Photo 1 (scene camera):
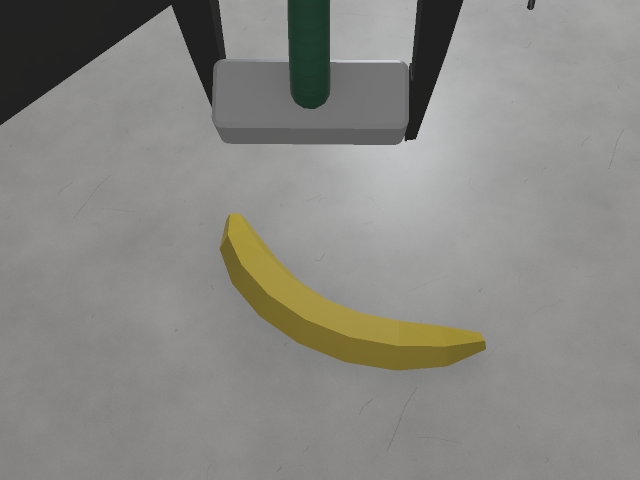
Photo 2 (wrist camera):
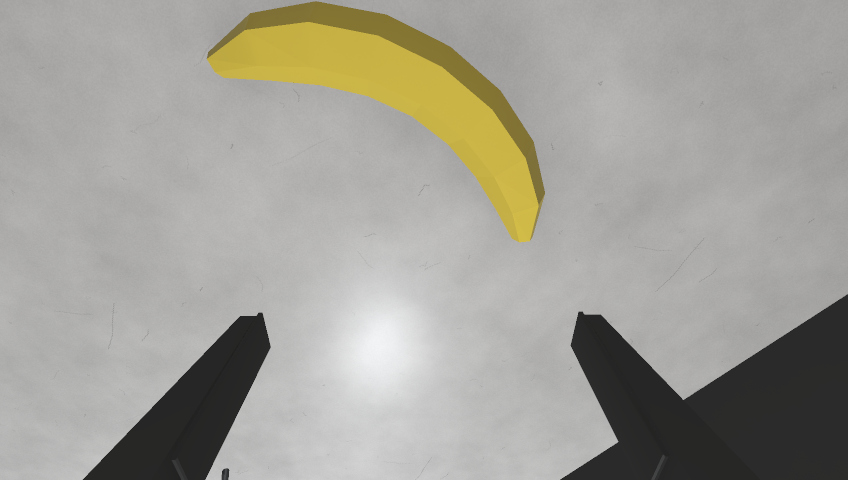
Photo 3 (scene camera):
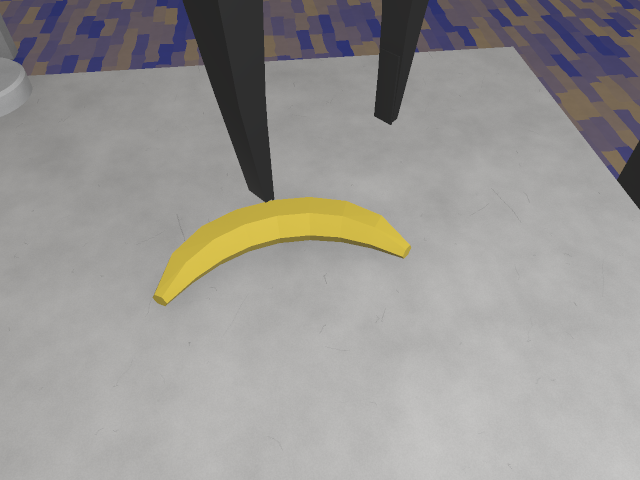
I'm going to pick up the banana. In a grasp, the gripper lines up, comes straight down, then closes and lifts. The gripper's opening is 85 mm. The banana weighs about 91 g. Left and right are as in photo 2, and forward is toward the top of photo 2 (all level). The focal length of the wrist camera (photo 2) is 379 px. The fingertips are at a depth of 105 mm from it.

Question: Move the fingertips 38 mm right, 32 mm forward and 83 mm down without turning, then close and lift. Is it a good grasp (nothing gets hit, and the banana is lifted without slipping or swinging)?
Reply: No

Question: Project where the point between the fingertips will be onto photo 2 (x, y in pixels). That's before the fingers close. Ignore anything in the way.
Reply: (509, 142)

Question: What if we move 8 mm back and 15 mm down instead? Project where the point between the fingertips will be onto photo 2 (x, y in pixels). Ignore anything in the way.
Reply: (421, 316)
